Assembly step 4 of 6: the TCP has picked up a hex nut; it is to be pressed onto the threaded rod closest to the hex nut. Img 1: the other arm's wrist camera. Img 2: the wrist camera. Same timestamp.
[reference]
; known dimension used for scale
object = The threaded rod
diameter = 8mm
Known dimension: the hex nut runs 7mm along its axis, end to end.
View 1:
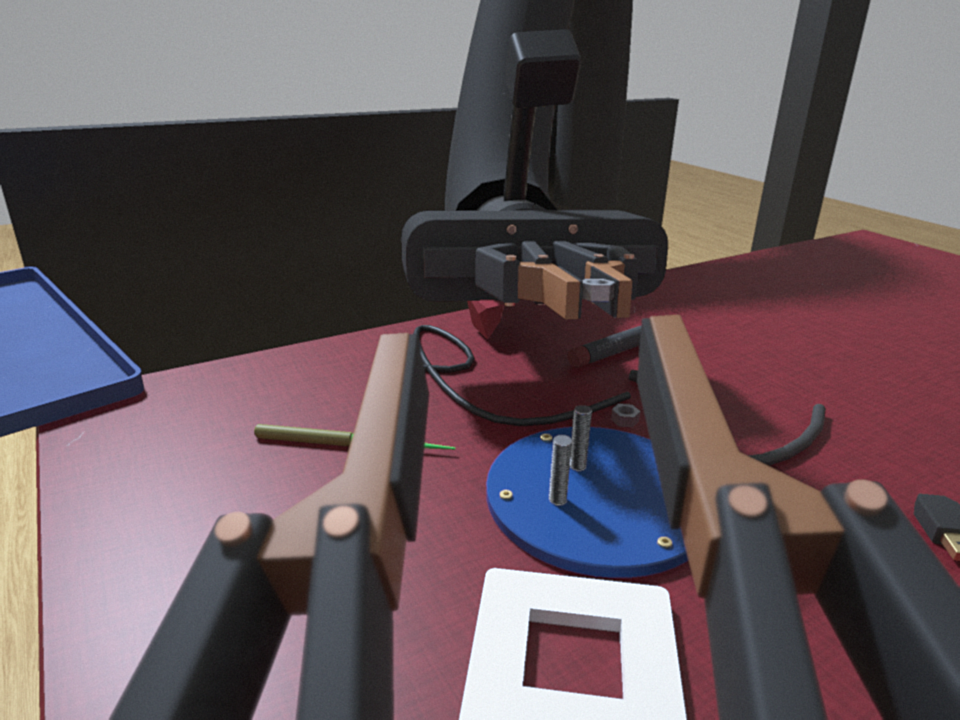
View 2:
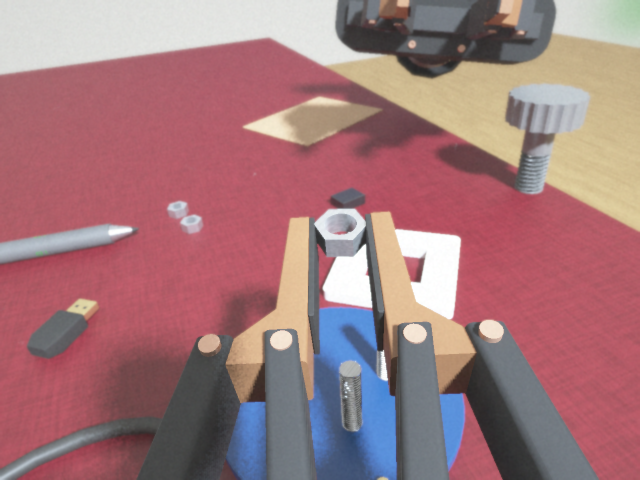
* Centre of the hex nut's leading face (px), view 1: (596, 298)
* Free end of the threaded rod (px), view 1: (583, 409)
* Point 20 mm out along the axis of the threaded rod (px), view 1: (586, 369)
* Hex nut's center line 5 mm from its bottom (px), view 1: (597, 286)
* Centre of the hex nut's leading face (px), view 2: (341, 242)
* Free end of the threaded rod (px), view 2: (350, 368)
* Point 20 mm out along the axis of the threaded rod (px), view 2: (348, 327)
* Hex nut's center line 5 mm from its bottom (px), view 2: (340, 228)
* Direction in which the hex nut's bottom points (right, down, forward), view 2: [0.09, 0.74, 0.66]
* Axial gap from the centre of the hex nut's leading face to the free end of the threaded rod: 53.6 mm
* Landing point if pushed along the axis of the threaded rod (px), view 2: (347, 368)
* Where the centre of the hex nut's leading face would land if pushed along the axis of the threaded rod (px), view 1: (585, 409)
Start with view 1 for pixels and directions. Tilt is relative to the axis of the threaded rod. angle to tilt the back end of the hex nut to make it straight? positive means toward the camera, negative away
+9°
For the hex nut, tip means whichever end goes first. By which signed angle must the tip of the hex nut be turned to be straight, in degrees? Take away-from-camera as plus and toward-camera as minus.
+9°
